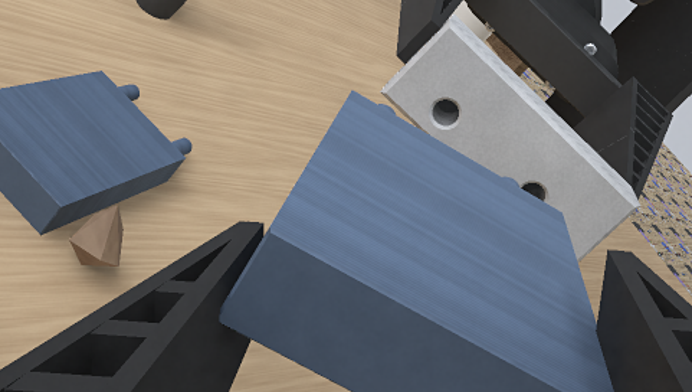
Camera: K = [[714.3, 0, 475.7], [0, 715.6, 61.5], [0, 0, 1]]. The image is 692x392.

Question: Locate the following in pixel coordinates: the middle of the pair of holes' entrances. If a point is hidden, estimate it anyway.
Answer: (489, 155)

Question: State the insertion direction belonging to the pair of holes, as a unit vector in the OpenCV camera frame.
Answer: [0.04, -0.17, 0.98]

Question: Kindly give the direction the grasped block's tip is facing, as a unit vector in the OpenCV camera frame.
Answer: [-0.01, -0.22, 0.98]

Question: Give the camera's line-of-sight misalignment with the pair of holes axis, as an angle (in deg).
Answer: 17.5

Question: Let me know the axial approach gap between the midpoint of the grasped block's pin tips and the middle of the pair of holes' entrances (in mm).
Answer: 29

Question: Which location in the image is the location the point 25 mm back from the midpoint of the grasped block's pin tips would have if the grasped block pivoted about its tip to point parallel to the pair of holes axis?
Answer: (432, 195)

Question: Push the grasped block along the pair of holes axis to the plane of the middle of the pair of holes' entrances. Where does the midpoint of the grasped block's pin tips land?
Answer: (453, 121)

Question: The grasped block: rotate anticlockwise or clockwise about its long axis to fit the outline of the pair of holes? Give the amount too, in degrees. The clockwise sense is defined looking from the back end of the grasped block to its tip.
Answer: 12.3° clockwise

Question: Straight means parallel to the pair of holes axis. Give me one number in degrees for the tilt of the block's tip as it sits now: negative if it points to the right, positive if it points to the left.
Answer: +3.6°

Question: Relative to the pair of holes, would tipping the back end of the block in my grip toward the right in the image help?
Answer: No

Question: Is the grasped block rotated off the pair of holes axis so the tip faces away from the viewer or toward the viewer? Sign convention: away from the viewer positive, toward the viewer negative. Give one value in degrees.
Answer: -2.2

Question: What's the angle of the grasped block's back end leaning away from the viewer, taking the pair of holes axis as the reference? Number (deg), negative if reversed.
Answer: 2.2

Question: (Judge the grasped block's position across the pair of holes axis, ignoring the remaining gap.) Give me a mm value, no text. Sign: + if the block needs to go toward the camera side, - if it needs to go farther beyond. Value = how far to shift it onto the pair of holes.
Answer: -7

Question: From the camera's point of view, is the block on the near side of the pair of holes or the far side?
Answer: The near side.

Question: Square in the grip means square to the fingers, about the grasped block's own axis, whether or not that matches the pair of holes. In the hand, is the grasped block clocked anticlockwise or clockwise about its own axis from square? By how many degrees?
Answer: 26.7° clockwise

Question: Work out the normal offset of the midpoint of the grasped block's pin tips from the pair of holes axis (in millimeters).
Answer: 13
